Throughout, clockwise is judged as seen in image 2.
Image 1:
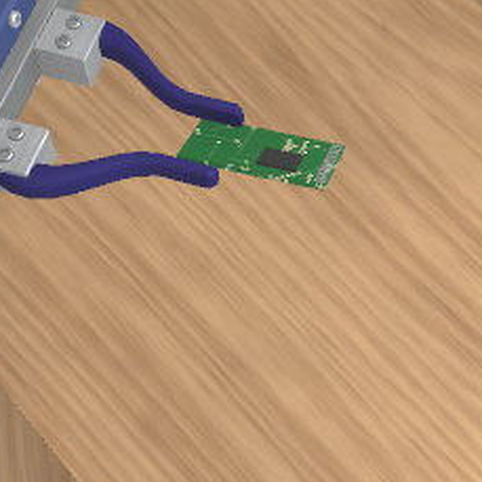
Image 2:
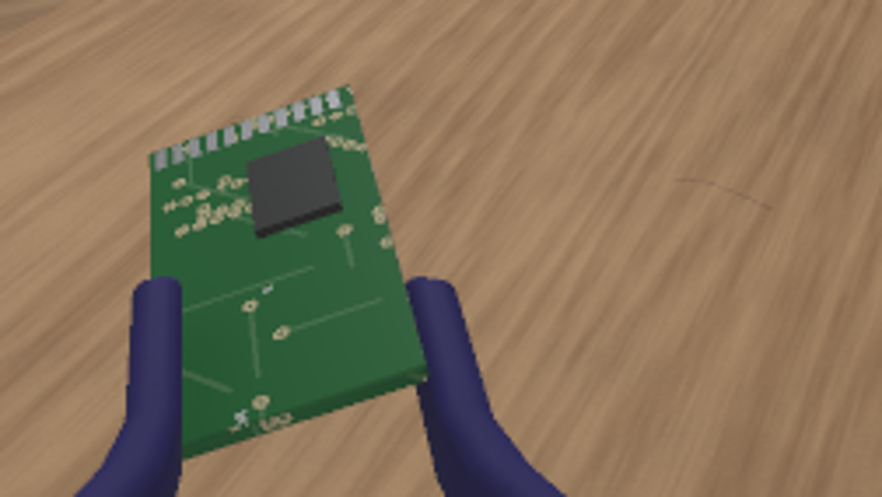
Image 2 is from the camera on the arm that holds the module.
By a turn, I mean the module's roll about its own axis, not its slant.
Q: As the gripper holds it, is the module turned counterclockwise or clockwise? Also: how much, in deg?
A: 21 deg counterclockwise
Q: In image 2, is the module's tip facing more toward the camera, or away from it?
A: Away
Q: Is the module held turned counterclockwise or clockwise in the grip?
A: Counterclockwise
